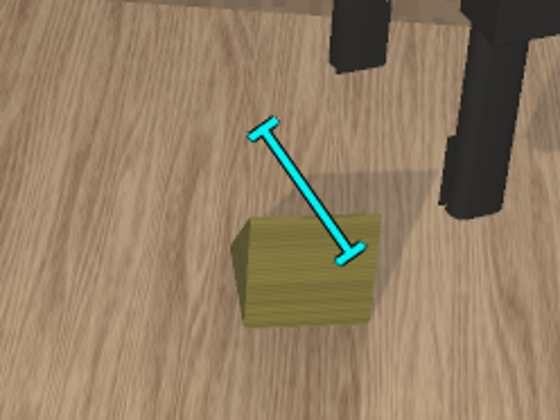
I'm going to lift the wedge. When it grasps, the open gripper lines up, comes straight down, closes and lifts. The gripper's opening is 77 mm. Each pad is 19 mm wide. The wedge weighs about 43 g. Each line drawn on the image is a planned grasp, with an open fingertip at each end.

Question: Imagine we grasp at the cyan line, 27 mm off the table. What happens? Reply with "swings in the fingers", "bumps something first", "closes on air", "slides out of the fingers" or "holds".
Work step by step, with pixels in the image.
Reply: Open fingertips: (263, 129) and (350, 253)
Way in: a finger hits the wedge at (332, 214).
Answer: bumps something first
